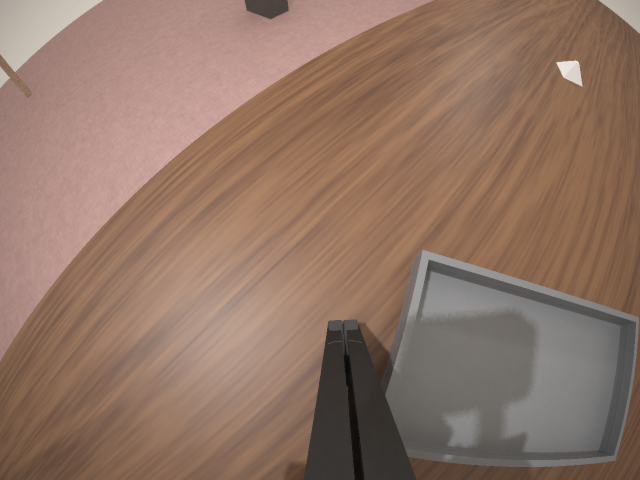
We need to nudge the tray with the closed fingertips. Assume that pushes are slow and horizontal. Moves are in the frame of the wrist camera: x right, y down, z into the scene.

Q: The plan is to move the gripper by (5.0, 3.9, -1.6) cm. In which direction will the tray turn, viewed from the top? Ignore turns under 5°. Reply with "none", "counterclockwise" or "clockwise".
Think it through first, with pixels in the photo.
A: The push goes from (342, 336) to (442, 411).
In the photo, it goes mostly right.
The center of mass is at (533, 378).
The push's line passes below the center of mass.
Pushing right, below the center of mass, turns it counterclockwise.
Answer: counterclockwise
